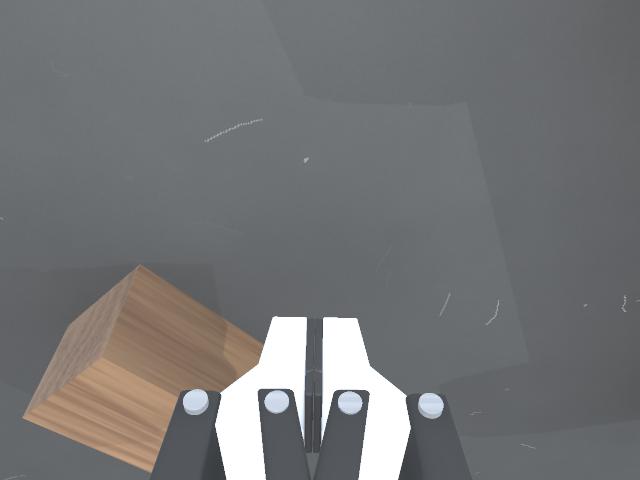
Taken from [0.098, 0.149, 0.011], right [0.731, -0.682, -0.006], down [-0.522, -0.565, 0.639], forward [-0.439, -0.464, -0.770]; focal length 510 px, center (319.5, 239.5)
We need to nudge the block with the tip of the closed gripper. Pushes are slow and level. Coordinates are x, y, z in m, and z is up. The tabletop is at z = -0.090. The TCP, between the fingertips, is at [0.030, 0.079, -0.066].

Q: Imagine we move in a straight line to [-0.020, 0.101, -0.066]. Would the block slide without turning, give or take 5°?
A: No

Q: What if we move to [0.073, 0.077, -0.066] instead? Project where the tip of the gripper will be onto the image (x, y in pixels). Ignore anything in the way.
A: [473, 261]

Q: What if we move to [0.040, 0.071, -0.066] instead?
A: [369, 346]
